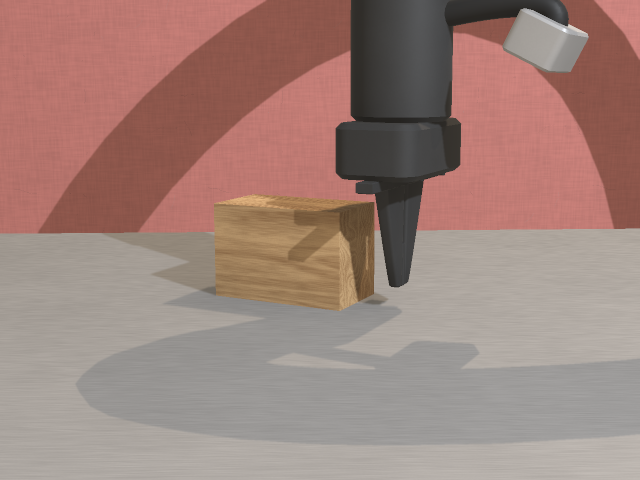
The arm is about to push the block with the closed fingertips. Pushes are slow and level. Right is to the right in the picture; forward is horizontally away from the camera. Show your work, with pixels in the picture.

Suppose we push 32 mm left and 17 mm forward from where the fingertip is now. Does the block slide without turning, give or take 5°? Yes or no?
Center of mass: [294, 249]
Path: [398, 284] to [344, 278]
The line of the push goes through the center of mass.
That leaves almost no lever to turn it.
Answer: Yes
